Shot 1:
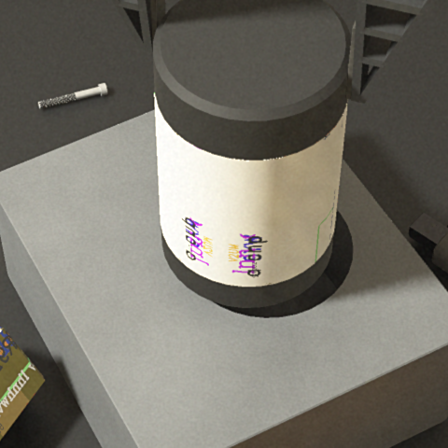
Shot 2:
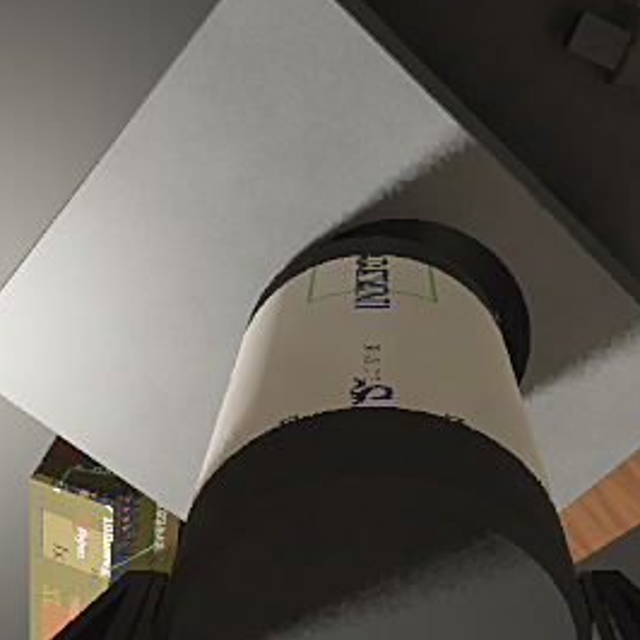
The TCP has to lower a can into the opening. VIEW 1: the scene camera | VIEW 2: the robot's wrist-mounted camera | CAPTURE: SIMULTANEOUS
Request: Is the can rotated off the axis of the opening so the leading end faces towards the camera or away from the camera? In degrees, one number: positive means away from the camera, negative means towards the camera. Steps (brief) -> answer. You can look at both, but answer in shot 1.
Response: Leading end at (246, 241)
50 mm back along its center line: (249, 134)
If it were straight, that would be at (249, 134)
The difference has a component of 0.0 px away from the camera
At about 2.7 px/mm, that's 0.0 / 2.7 = 0.0 mm
Its back end leans asin(0.0 / 50) = 0° that way
Answer: 0

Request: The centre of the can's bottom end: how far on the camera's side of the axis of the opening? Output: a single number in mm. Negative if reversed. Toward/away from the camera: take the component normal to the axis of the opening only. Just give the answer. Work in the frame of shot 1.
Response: 0.0

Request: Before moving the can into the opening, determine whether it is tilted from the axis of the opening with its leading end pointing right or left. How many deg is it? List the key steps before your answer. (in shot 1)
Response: Leading end at (246, 241)
50 mm back along its center line: (249, 134)
If it were straight, that would be at (249, 134)
The difference has a component of 0.0 px left
At about 3.59 px/mm, that's 0.0 / 3.59 = 0.0 mm
Its back end leans asin(0.0 / 50) = 0° that way
Answer: 0°
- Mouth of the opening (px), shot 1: (265, 245)
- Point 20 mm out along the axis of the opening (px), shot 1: (267, 205)
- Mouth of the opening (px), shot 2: (400, 346)
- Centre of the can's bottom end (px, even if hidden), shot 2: (373, 357)
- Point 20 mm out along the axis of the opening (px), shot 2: (403, 390)
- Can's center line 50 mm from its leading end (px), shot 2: (373, 495)
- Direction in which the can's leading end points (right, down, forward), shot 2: [0.00, -0.49, 0.87]
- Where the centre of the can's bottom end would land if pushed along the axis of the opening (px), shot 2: (373, 353)
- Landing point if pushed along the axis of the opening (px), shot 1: (246, 244)
